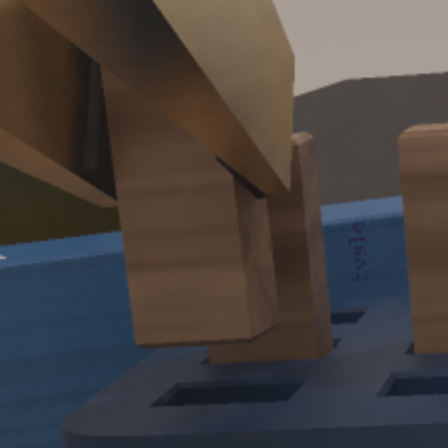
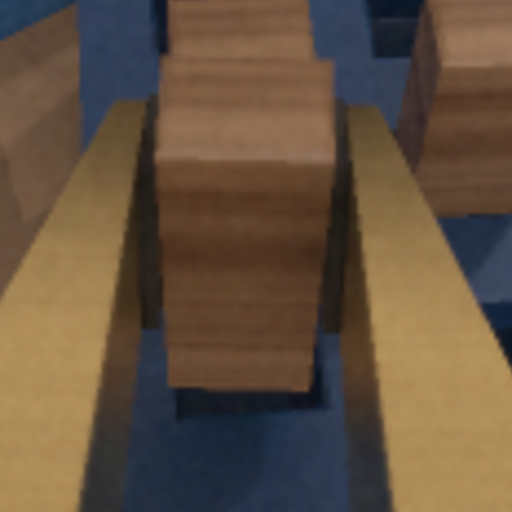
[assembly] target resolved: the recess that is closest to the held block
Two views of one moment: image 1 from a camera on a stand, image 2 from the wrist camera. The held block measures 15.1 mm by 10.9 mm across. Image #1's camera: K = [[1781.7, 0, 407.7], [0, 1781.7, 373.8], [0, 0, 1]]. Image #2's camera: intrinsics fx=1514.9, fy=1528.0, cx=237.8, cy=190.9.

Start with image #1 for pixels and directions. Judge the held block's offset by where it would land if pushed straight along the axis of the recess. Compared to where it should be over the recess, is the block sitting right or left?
left
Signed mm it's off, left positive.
1.9 mm
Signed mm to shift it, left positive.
-1.9 mm
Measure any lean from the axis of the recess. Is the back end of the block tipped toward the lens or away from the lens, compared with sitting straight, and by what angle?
Away from the lens, 2°
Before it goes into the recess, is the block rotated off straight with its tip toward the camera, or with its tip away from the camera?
It's rotated with its tip toward the camera.
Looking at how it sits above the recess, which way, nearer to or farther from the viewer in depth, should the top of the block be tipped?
Toward the viewer
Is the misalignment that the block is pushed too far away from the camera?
No
